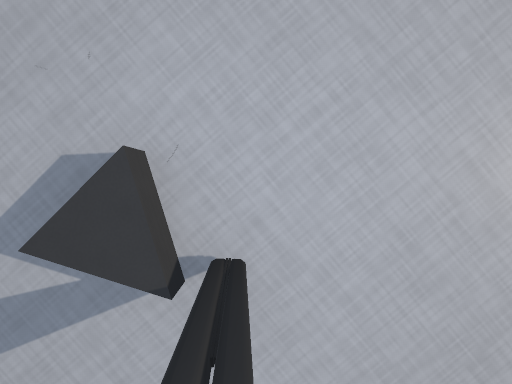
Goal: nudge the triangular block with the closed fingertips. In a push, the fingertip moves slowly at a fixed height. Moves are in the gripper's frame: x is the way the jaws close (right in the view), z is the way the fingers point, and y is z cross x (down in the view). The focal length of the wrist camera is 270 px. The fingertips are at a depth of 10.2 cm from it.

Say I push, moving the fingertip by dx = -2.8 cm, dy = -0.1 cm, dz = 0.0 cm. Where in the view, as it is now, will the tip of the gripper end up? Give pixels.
[153, 257]

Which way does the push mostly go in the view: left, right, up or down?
left

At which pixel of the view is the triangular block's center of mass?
[117, 228]

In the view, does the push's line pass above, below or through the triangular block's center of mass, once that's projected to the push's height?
Below it

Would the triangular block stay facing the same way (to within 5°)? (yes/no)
no

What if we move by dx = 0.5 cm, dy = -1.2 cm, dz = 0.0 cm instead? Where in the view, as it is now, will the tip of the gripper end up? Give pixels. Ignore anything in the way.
[242, 235]

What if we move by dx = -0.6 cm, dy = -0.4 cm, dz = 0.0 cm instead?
[211, 253]

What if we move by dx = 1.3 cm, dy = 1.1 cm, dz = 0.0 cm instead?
[261, 284]
